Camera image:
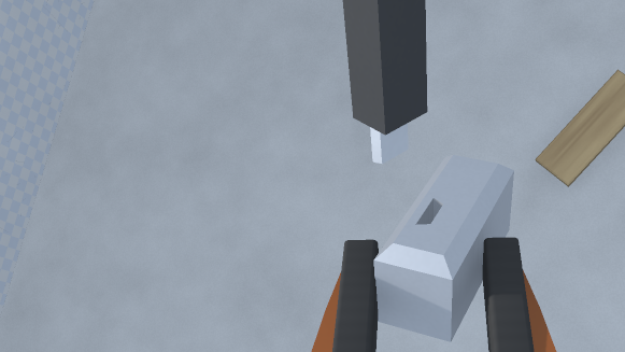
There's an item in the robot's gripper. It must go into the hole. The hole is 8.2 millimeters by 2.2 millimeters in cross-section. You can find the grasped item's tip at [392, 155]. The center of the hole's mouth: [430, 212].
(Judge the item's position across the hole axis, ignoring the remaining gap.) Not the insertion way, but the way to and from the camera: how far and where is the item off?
4 mm too close to the camera
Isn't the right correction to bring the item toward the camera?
No
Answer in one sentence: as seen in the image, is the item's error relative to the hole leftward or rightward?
Its error is leftward.
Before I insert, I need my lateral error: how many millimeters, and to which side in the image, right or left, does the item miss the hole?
6 mm, left
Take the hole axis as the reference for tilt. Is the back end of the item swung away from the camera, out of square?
No
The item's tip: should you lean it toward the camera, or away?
toward
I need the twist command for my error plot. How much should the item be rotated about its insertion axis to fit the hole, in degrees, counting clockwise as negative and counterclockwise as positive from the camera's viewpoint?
24°
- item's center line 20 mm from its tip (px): [385, 30]
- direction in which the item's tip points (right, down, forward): [0.07, 0.74, 0.67]
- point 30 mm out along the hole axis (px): [431, 41]
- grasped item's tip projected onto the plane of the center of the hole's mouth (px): [394, 228]
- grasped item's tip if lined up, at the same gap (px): [431, 139]
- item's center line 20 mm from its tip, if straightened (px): [388, 28]
